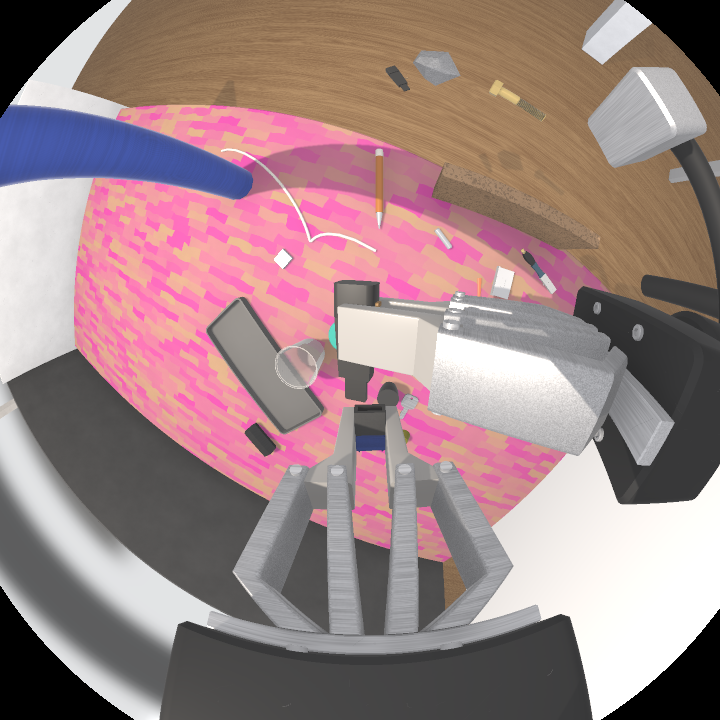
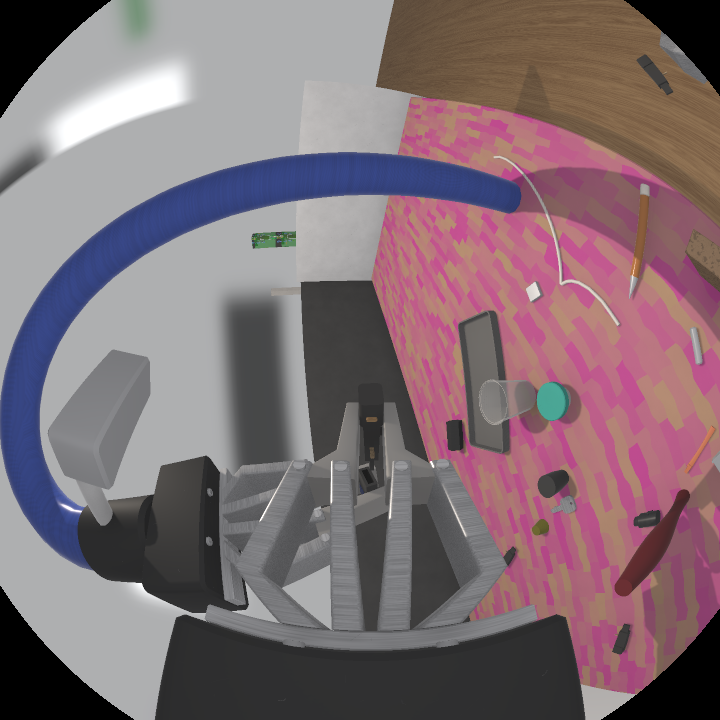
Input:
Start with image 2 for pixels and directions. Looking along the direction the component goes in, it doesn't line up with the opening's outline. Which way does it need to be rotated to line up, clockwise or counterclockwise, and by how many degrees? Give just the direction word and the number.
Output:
counterclockwise 19

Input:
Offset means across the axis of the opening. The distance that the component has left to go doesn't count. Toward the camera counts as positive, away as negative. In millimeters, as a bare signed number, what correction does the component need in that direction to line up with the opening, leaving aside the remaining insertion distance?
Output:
7

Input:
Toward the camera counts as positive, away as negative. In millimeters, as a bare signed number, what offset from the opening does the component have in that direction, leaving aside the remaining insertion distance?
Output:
-7

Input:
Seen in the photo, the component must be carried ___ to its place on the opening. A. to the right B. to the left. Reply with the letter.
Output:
B

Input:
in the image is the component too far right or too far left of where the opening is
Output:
too far right

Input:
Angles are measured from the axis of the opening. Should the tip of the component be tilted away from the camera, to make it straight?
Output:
No
